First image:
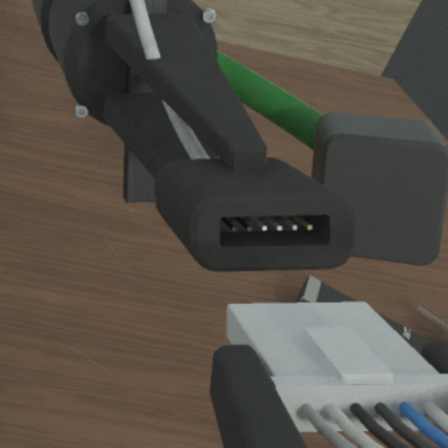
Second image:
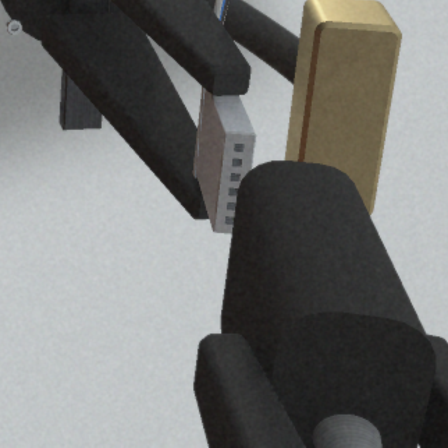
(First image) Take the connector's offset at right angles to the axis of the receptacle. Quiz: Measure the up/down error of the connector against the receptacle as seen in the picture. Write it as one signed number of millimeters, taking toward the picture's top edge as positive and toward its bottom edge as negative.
-2.1 mm
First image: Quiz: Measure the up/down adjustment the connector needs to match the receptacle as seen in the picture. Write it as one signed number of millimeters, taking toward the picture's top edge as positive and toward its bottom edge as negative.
+2.1 mm
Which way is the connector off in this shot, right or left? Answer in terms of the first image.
It's off to the left.
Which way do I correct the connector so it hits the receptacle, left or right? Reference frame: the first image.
right
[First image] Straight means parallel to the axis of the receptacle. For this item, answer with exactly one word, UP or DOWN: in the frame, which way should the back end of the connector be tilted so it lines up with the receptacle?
UP
